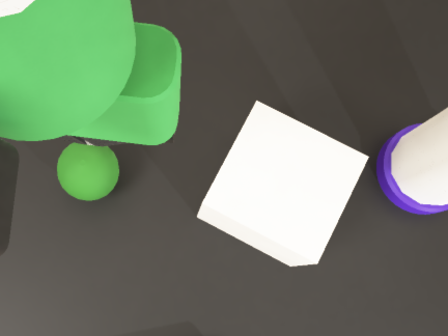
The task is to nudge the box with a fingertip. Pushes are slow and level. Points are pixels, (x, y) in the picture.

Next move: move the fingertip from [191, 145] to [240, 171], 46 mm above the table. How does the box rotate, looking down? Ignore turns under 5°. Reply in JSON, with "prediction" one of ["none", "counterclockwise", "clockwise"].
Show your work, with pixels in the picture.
In the picture, it goes mostly right.
The center of mass is at [274, 189].
The push's line passes through the center of mass.
Pushing right, through the center of mass, slides it with almost no turn.
Answer: {"prediction": "none"}
